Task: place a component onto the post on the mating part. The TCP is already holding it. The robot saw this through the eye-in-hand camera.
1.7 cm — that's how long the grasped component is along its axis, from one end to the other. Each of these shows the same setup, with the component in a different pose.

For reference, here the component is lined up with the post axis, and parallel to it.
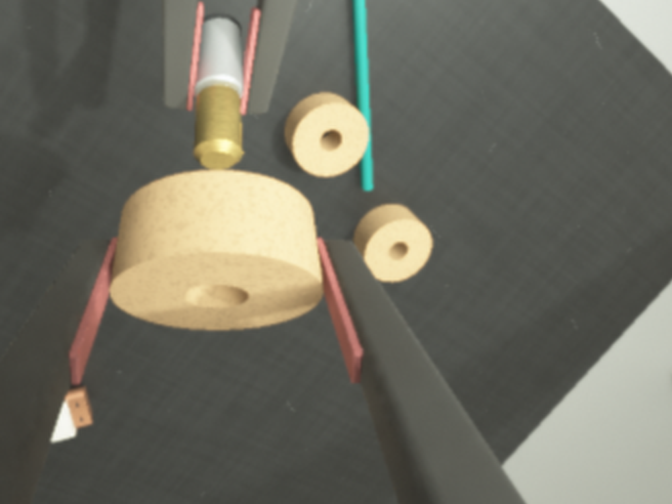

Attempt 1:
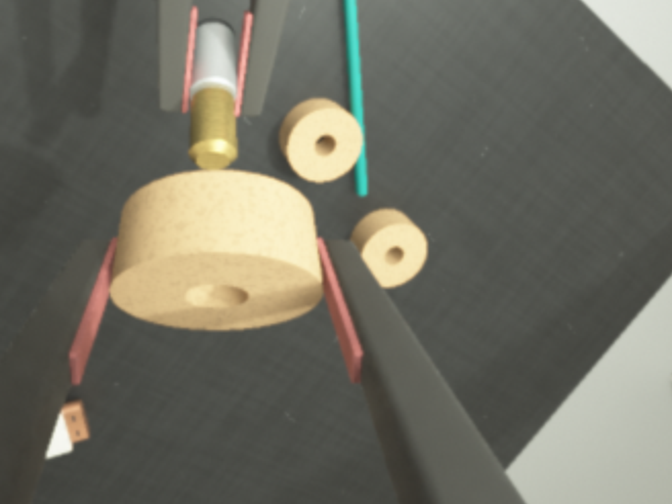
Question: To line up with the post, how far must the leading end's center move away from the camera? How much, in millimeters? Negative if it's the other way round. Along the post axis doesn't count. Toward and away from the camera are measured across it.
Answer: 1.4

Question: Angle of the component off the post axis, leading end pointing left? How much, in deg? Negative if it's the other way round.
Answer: -1
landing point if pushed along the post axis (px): (216, 157)

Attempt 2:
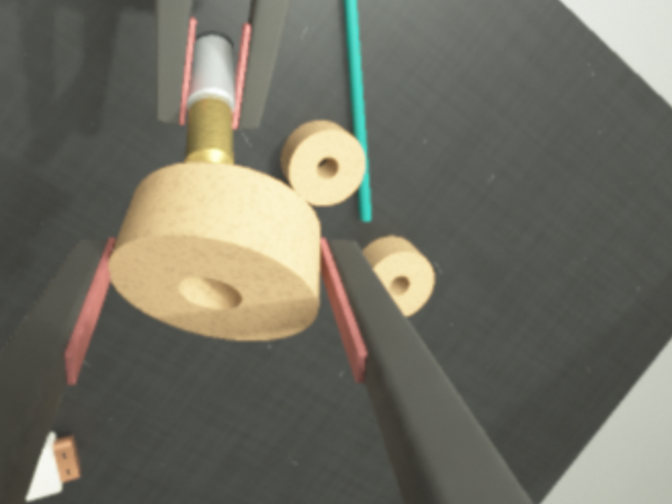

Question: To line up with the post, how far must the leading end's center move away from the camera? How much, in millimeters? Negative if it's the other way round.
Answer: 0.3

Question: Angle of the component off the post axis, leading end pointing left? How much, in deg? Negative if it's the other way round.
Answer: -10
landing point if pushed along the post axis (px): (223, 171)

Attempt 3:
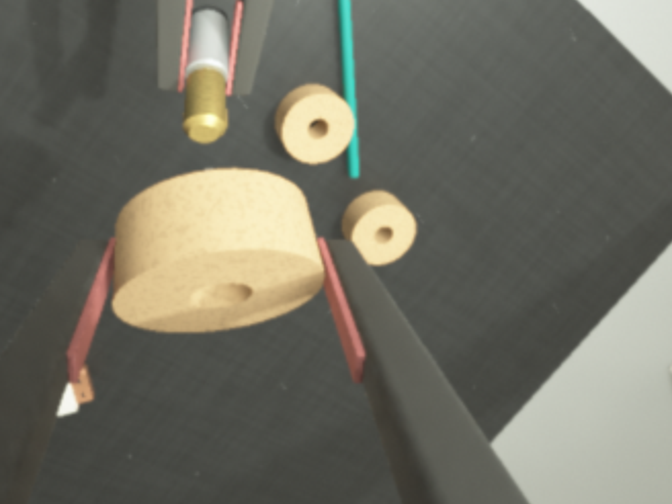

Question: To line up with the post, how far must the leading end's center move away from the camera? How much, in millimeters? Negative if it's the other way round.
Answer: 8.3

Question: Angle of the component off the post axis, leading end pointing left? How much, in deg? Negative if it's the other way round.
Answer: 7
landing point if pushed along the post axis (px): (214, 115)

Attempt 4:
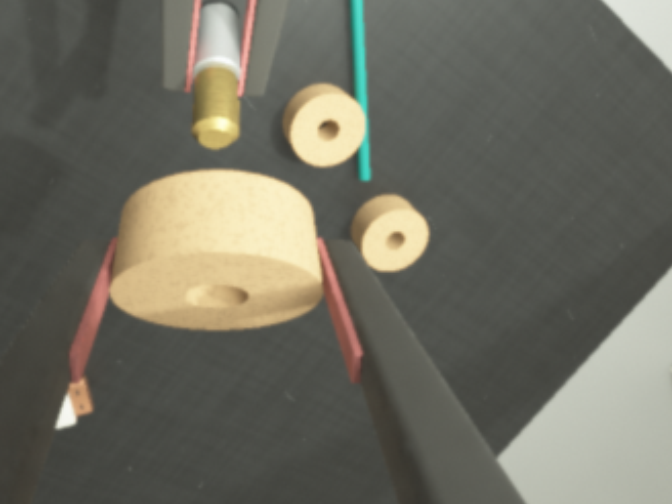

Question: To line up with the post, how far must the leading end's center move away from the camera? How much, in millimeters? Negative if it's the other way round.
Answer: -1.4

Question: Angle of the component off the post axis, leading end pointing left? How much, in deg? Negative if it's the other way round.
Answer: 0
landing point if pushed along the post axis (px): (218, 141)

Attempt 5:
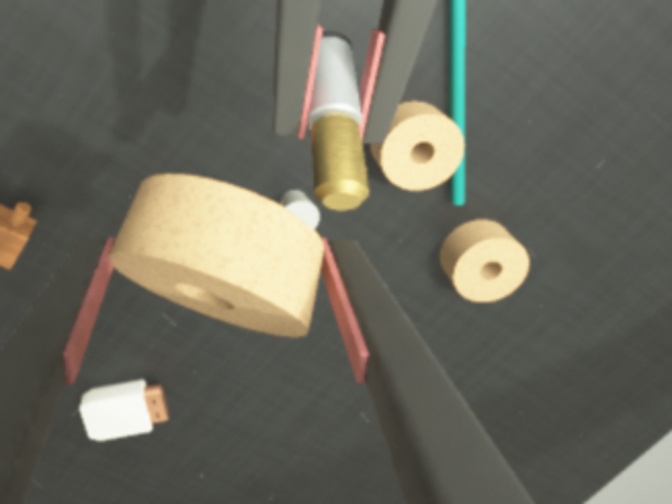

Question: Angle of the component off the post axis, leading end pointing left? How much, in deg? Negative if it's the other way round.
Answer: -14
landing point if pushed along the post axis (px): (230, 195)

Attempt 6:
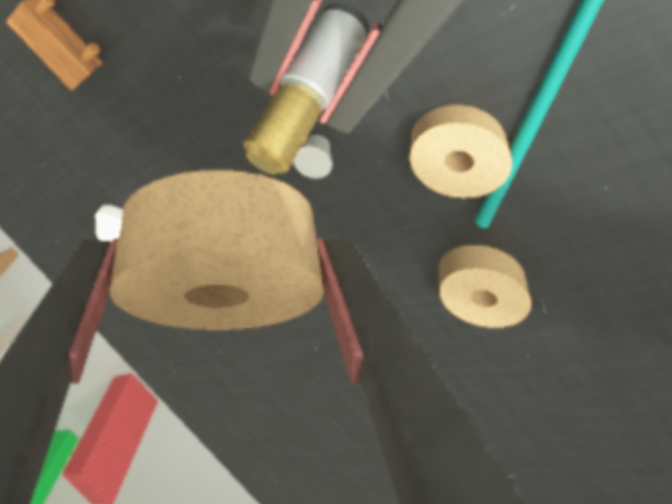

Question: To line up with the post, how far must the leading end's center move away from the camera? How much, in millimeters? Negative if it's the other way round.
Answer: -0.4

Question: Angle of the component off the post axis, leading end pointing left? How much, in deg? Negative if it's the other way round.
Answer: 29
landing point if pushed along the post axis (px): (254, 159)

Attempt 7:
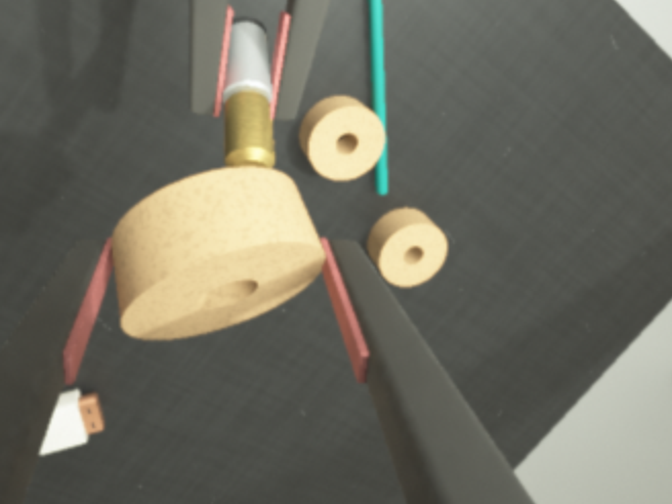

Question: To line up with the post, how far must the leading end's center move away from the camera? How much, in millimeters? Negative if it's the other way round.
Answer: -0.9

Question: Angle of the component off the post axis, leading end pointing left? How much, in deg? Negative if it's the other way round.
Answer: 16
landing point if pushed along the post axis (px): (208, 171)
